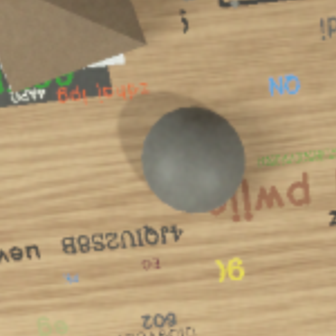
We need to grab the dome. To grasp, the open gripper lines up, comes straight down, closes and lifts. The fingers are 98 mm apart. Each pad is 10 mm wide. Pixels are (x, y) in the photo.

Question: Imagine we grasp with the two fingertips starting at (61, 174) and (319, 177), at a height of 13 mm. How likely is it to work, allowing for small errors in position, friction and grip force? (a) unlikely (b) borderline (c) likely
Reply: b
